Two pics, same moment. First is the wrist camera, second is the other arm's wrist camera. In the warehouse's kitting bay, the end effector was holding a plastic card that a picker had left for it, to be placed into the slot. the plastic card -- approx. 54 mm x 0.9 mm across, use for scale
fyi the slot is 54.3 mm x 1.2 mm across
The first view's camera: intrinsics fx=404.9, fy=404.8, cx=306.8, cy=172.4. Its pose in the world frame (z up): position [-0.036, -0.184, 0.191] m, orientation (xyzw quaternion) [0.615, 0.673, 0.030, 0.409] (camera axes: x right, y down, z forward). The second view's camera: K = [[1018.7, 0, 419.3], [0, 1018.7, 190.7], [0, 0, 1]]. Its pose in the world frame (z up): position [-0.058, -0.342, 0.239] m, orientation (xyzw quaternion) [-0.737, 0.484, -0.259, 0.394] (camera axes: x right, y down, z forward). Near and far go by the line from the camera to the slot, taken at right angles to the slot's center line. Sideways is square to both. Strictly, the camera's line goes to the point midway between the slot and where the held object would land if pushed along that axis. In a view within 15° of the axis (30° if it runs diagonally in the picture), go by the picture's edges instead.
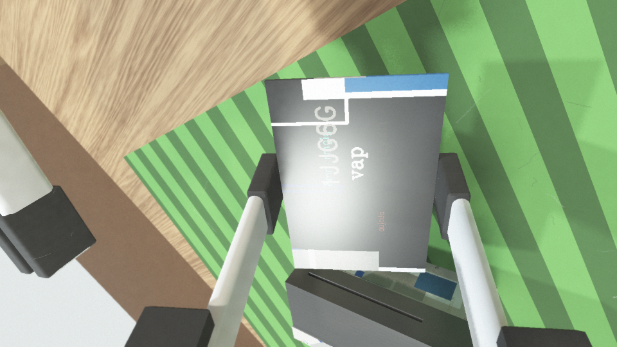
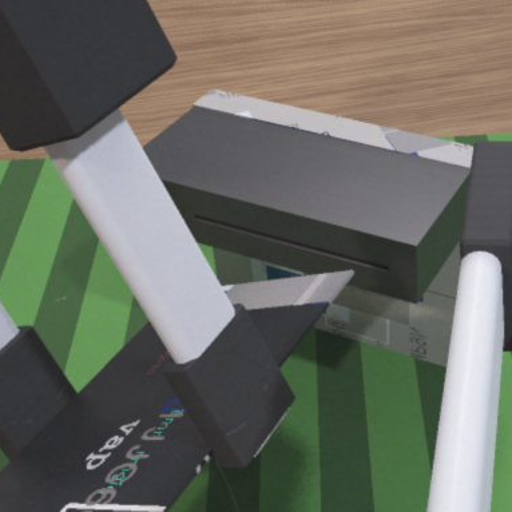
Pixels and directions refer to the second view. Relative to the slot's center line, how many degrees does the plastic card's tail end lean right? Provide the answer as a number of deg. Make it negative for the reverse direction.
0

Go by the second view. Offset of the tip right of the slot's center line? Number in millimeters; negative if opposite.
1.8

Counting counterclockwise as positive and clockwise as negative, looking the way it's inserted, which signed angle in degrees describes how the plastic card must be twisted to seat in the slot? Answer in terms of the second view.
-24°
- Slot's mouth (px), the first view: [361, 295]
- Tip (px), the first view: [358, 269]
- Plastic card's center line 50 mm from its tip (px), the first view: [355, 174]
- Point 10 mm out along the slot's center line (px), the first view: [361, 280]
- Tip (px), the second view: [261, 282]
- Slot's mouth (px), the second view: [287, 242]
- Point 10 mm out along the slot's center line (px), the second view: [267, 265]
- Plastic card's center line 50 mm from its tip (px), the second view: [130, 429]
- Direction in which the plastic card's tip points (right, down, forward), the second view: [0.40, -0.51, 0.76]
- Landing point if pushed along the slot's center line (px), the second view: [293, 246]
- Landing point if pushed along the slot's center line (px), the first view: [359, 292]

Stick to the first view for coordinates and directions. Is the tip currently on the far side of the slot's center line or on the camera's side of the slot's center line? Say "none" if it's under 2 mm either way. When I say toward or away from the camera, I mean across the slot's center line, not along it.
none

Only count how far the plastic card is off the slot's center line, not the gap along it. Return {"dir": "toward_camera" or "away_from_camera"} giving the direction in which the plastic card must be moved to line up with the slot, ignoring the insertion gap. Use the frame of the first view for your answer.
{"dir": "toward_camera"}
